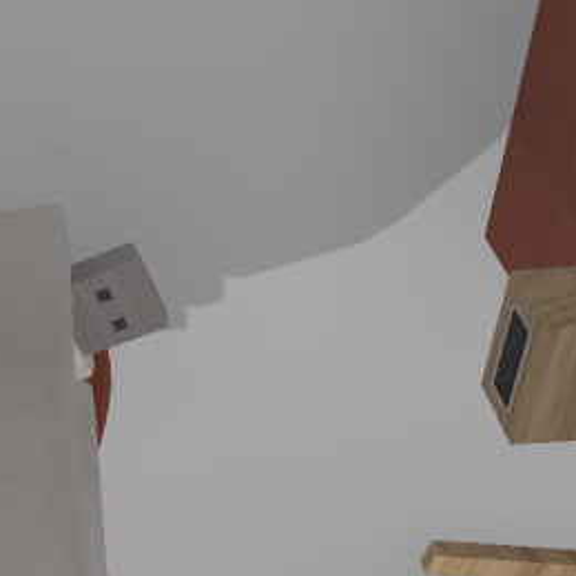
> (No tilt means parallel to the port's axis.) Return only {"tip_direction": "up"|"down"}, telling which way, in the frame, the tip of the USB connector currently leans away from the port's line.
{"tip_direction": "up"}

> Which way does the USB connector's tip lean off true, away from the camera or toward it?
Toward

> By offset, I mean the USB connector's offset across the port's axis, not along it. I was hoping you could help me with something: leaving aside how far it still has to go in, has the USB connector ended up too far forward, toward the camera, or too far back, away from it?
back

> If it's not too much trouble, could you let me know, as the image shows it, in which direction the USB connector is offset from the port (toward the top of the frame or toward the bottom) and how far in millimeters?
Toward the top of the frame, 12.5 mm

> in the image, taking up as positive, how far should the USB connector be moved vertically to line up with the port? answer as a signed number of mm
-12.5 mm
